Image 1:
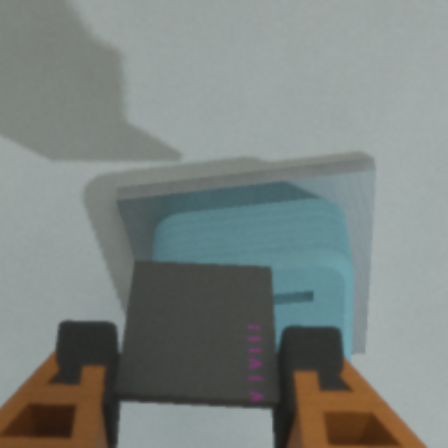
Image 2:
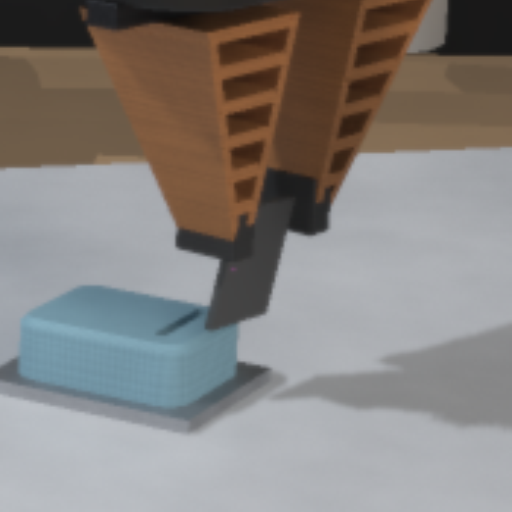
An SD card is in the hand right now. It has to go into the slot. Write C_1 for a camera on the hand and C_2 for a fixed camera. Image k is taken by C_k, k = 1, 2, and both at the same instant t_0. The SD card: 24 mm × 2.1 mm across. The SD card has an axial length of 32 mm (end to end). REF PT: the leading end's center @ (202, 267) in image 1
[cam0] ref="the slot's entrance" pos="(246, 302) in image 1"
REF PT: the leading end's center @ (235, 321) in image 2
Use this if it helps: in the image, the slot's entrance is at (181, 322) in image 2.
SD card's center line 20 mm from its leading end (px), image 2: (253, 247)
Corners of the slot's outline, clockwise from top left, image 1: (179, 303), (313, 290), (313, 301), (181, 313)

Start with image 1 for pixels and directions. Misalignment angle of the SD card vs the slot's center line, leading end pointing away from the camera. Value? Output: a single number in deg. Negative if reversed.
+11

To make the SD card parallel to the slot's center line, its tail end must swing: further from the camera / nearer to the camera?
Further
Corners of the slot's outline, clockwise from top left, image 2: (153, 333), (198, 308), (209, 310), (164, 336)
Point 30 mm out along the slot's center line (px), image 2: (187, 204)
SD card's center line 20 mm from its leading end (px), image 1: (199, 345)
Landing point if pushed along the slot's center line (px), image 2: (235, 323)

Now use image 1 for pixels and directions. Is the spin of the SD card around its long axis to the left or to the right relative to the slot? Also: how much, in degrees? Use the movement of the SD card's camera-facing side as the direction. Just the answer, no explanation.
10° right

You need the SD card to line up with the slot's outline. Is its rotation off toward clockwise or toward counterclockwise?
It's off toward clockwise.
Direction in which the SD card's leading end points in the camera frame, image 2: [-0.22, 0.93, 0.31]
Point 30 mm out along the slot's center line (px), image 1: (251, 443)

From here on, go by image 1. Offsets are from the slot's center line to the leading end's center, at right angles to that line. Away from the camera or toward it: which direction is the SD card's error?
Toward the camera.

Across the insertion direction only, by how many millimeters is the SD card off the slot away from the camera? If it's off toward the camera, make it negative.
-11.0 mm
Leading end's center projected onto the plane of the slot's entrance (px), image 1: (202, 264)
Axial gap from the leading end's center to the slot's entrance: 0.7 mm

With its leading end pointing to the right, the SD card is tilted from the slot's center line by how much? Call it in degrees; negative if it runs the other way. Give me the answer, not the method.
+1

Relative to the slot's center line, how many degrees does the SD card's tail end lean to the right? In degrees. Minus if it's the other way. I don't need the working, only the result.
-1
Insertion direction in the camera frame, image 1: [0.03, -0.82, 0.58]

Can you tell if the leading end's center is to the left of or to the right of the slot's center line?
Left

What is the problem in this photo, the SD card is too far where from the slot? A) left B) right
A

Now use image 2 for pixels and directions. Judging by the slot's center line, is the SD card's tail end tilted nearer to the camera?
Yes

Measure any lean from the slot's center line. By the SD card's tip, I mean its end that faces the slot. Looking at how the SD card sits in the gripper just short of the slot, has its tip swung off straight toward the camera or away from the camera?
Its tip has swung 5° away from the camera.

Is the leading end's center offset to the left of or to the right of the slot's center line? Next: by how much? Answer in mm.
13.4 mm right

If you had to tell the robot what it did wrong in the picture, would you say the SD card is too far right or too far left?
I'd say it's too far right.
